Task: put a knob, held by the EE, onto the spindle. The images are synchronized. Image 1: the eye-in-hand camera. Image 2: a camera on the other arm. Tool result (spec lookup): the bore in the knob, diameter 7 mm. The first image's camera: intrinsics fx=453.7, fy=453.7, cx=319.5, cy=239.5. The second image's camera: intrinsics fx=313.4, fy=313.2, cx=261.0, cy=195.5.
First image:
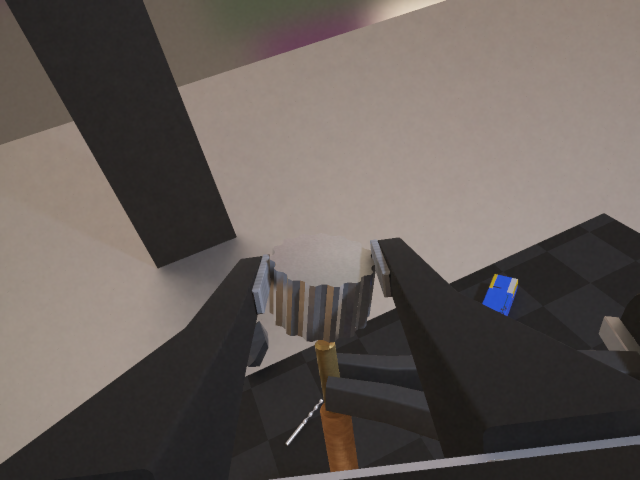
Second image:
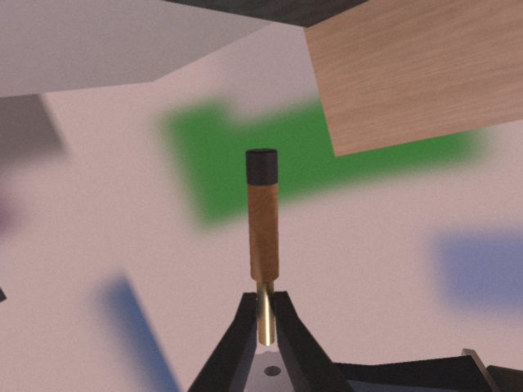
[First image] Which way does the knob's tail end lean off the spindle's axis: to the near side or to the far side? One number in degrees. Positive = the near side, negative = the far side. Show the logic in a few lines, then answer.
Leading end at (319, 309)
10 mm back along its center line: (321, 282)
If it were straight, that would be at (315, 281)
The difference has a component of 1.5 px to the near side
At about 1.58 px/mm, that's 1.5 / 1.58 = 0.9 mm
Its tail end leans asin(0.9 / 10) = 5° that way, so its leading end points to the far side
Answer: 5
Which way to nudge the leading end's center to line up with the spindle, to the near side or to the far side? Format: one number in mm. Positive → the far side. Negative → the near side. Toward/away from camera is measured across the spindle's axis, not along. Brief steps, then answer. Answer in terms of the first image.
The first image: leading end at (319, 309), spindle at (324, 341)
The second image: leading end at (272, 370), spindle at (266, 341)
Let g be the gap along the axis, d the offset away from the first image's camera, and s the offset to the right in the first image
s ≈ 0.0 mm
In the first image it looks 9.8 mm out along the axis: 0.81 g + 0.58 d = 9.8
In the second image it looks 2.1 mm across the axis (right is positive): -0.97 d - 0.25 s = 2.1
Solving: g = 13.6 mm, d = -2.2 mm
Answer: 2.2
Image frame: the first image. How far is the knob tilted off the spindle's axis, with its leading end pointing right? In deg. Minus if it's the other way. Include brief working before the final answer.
Leading end at (319, 309)
10 mm back along its center line: (321, 282)
If it were straight, that would be at (315, 281)
The difference has a component of 6.1 px right
At about 3.32 px/mm, that's 6.1 / 3.32 = 1.8 mm
Its tail end leans asin(1.8 / 10) = 10° that way, so its leading end points left
Answer: -10
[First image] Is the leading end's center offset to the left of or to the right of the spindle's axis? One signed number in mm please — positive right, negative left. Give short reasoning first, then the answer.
Leading end at (319, 309), spindle at (324, 341)
Gap along the axis ≈ 13.6 mm
Pushed straight on, it lands at (325, 345)
Its miss has a component of 0.1 px right
Scale that way ≈ 3.08 px/mm
Offset = 0.1 / 3.08 = 0.0 mm
Answer: 0.0
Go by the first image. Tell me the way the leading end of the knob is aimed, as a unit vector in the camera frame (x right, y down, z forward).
[-0.06, 0.88, 0.47]
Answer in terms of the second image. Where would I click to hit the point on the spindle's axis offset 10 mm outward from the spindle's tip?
(267, 362)
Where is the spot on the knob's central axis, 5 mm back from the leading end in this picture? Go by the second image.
(273, 382)
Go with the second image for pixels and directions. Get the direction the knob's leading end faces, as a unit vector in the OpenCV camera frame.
[-0.07, -1.00, -0.04]
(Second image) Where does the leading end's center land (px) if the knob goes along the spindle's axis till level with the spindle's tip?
(271, 342)
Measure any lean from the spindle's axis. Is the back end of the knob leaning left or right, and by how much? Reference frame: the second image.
Right, 3°
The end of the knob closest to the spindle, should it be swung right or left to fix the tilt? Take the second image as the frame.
It should be swung right.
